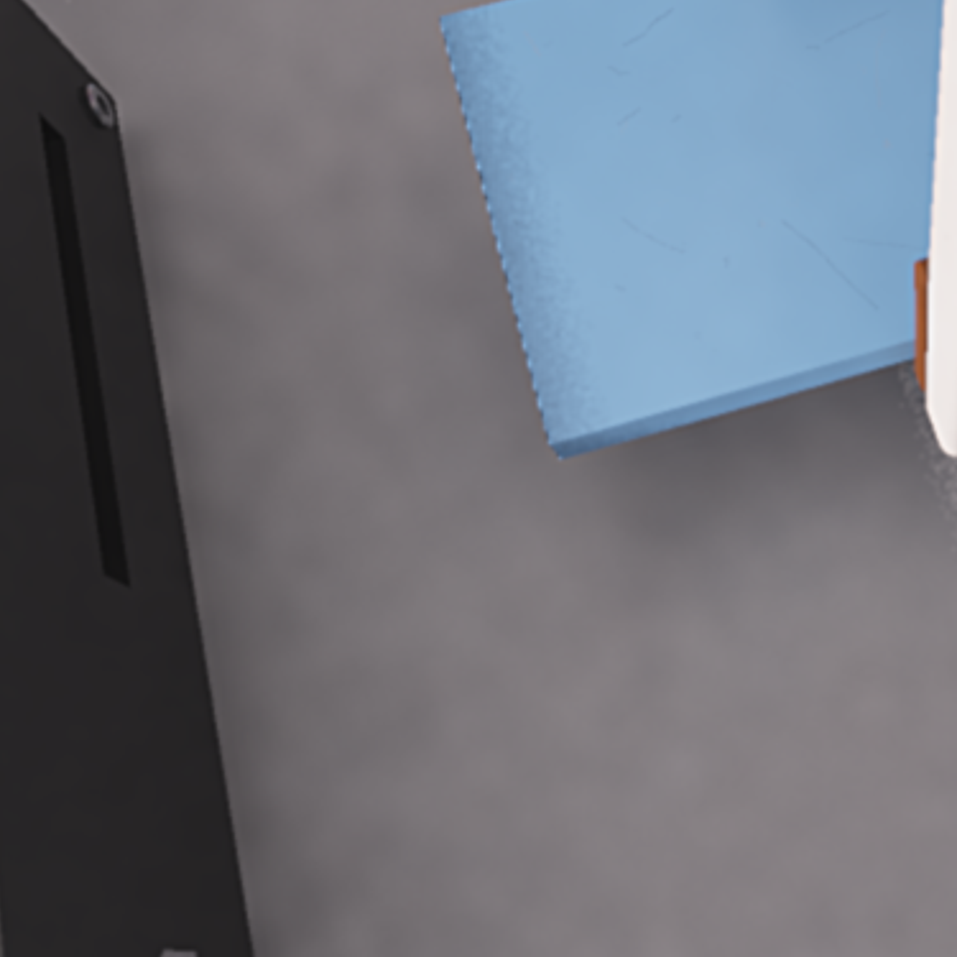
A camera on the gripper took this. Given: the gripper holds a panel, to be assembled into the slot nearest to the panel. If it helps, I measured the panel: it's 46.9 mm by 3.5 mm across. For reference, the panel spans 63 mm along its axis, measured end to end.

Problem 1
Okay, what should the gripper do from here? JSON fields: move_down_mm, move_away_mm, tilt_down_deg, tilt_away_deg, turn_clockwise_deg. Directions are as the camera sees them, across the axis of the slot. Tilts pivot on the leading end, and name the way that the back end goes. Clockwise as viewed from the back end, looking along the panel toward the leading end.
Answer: {"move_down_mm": -0.1, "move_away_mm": -0.1, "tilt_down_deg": 0, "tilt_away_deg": 0, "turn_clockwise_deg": 0}
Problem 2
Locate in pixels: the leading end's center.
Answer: [496, 229]
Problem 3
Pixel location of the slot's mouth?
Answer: [82, 339]
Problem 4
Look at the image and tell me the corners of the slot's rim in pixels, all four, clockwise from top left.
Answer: [38, 111], [64, 137], [131, 588], [103, 574]
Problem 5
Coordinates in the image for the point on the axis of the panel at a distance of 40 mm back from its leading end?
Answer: [909, 119]
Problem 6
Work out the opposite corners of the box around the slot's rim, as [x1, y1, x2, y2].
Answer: [38, 111, 131, 588]
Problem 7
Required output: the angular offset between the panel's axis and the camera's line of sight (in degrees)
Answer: 83 degrees
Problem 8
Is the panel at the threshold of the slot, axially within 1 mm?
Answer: No
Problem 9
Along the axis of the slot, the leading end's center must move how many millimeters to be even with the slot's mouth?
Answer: 36.9 mm
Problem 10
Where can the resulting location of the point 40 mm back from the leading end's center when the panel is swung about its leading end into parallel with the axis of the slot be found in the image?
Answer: [909, 117]
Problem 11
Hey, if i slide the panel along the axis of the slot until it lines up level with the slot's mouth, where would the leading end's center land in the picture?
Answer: [83, 340]
